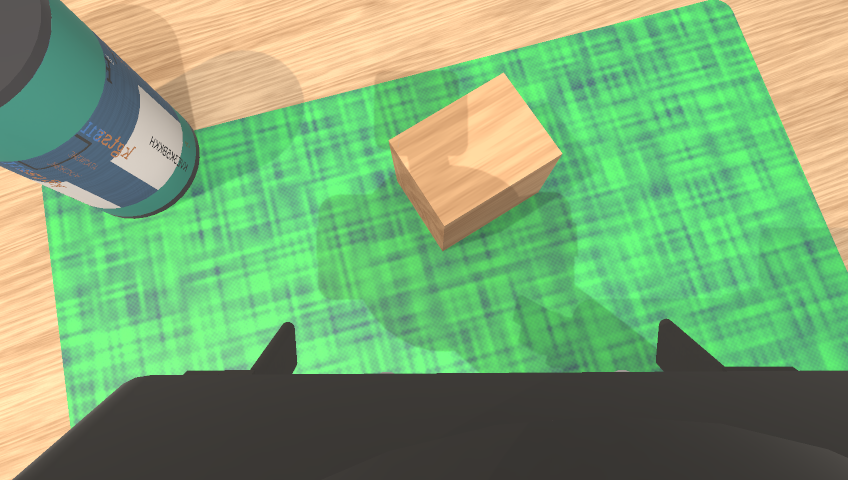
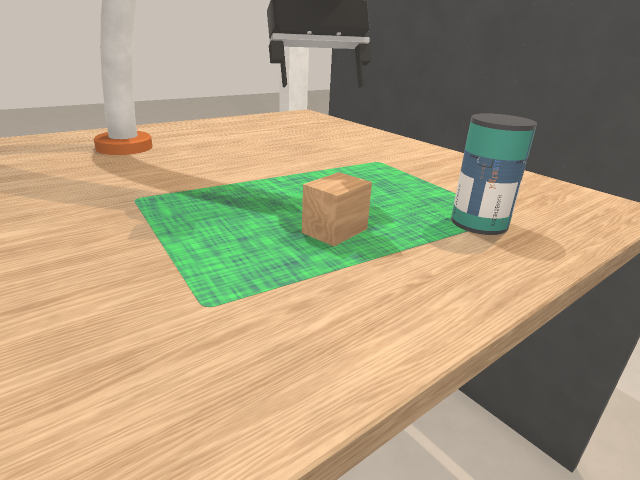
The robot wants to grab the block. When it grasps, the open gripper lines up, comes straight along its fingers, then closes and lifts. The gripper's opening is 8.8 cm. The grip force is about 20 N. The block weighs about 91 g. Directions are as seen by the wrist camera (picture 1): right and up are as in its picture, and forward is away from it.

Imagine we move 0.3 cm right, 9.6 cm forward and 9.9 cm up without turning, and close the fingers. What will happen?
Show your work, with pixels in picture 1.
Open fingertips: (357, 68) and (565, 64)
Their height above the table: 6.8 cm
Way in: clear.
Between the pads: nothing. They close 1.0 cm short of it.
Answer: The fingers miss it, and close on air.
